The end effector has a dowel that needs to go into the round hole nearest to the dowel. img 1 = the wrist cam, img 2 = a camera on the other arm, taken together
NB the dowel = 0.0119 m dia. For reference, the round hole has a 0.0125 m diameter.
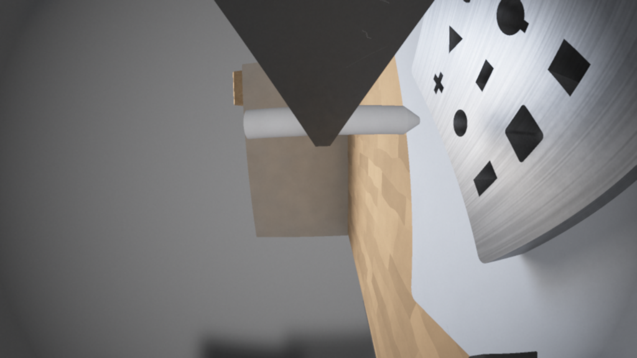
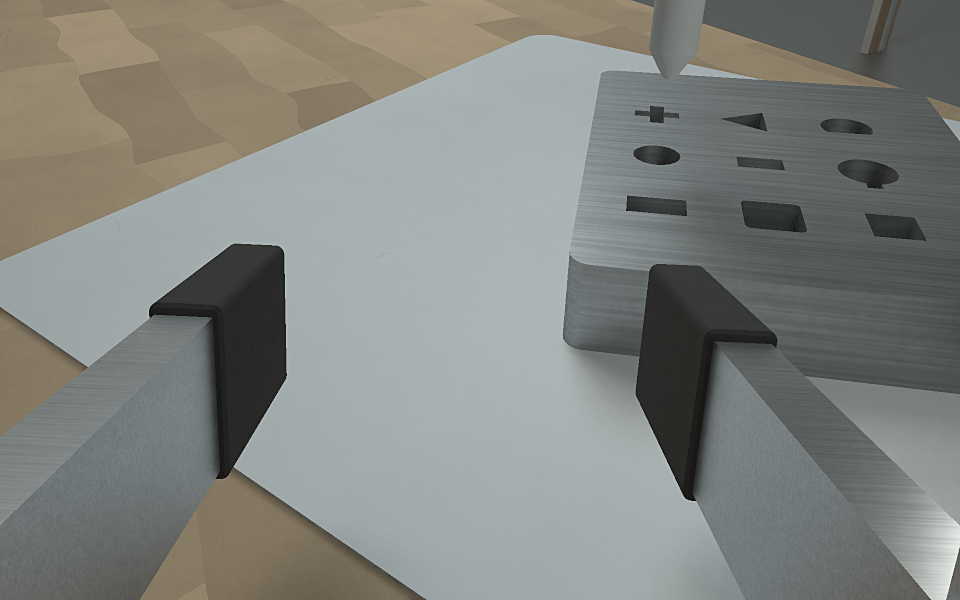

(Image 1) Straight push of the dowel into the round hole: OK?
Yes. It's lined up and straight, so push it straight in.
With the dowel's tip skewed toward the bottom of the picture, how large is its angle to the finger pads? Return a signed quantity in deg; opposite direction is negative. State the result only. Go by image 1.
0
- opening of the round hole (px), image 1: [460, 123]
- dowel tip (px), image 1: [418, 120]
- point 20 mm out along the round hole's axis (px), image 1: [421, 121]
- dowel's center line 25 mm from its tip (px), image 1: [360, 119]
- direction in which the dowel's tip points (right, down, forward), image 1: [1.00, -0.03, -0.01]
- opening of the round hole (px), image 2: [656, 154]
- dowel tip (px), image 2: [668, 77]
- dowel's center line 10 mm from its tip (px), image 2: [674, 37]
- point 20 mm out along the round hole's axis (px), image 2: [667, 81]
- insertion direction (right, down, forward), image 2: [0.00, 0.82, 0.57]
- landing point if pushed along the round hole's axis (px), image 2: [657, 154]
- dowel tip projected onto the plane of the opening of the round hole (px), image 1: [460, 122]
